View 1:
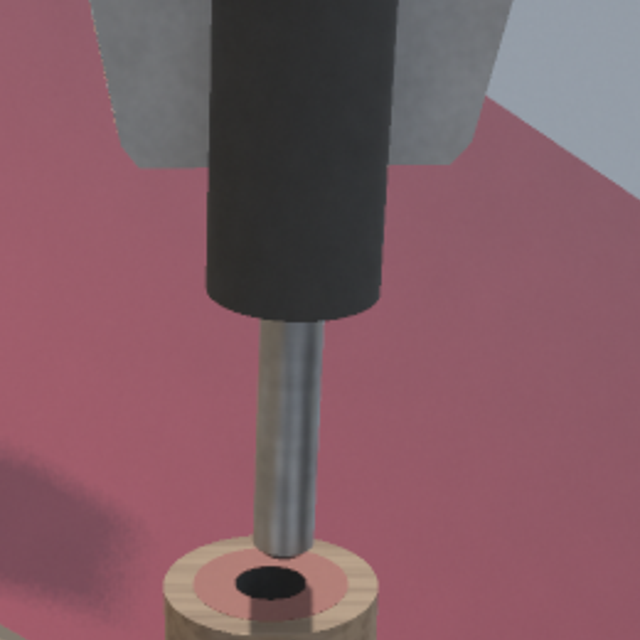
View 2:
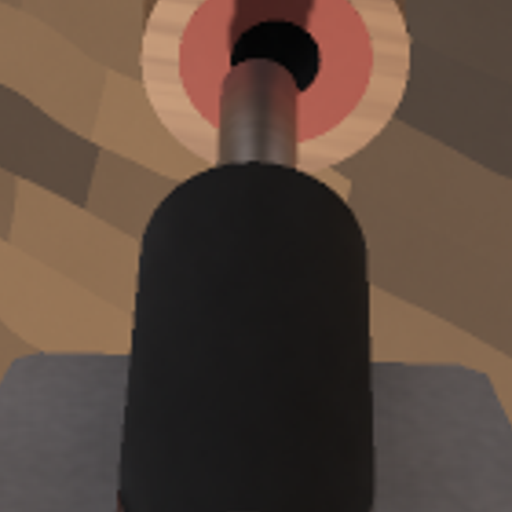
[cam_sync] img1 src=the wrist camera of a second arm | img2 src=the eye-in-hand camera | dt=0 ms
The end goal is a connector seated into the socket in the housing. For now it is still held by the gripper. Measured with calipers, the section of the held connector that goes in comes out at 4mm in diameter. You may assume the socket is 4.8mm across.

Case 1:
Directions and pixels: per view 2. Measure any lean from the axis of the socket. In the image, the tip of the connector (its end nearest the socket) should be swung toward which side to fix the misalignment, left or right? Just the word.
left
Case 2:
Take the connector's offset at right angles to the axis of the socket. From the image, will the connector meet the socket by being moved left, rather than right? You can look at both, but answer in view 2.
No
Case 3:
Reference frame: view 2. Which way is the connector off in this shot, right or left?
It's off to the left.
